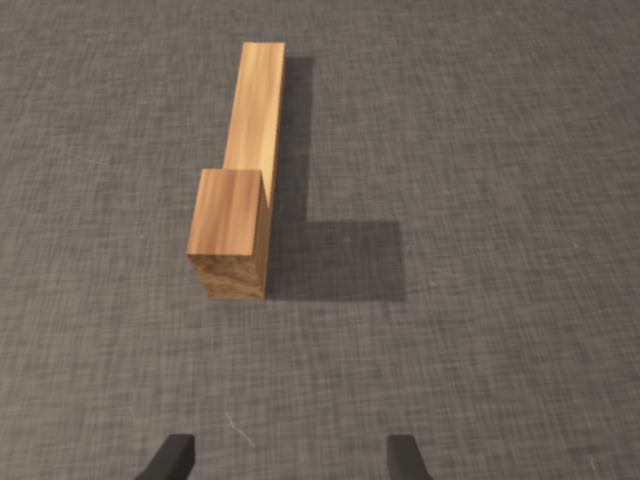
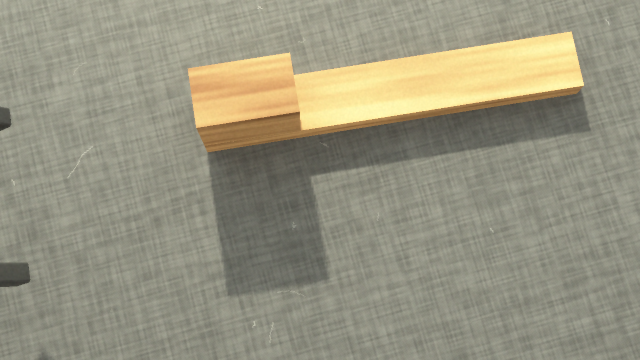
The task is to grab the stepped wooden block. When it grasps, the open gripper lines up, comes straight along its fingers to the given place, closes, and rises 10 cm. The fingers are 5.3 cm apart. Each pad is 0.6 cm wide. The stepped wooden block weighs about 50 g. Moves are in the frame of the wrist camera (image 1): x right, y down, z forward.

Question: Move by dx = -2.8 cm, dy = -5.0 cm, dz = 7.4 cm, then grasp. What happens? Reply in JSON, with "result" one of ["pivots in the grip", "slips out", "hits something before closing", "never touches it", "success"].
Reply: {"result": "success"}

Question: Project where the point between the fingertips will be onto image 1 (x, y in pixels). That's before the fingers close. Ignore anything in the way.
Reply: [235, 257]

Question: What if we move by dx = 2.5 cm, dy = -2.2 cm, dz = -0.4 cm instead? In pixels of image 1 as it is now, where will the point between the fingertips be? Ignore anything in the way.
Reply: [381, 374]

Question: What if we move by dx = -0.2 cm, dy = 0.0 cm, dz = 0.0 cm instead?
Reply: [284, 449]

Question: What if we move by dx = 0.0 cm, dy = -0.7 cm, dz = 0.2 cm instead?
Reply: [291, 422]

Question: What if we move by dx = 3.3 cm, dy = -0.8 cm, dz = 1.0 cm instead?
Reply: [403, 407]
